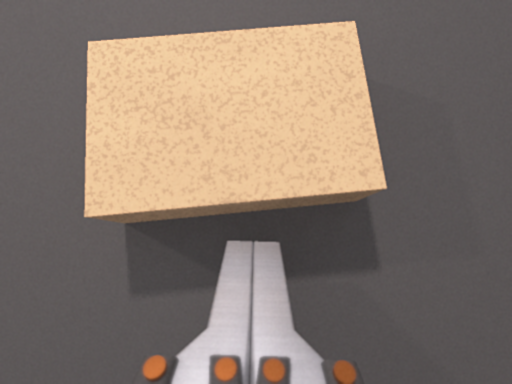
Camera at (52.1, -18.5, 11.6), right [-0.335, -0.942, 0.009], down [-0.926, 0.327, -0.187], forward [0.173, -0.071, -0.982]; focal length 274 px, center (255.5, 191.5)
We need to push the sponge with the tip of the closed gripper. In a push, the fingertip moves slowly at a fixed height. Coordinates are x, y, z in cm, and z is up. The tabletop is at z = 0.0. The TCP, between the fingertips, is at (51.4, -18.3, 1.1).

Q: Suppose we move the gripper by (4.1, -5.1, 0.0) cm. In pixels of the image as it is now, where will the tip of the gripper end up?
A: (336, 123)

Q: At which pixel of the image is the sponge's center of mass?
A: (232, 128)

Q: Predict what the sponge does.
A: It slides, and turns counterclockwise by about 35° (seen from above).

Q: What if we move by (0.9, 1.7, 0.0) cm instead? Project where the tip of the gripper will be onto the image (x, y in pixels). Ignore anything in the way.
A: (200, 258)

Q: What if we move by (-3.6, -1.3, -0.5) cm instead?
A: (319, 346)
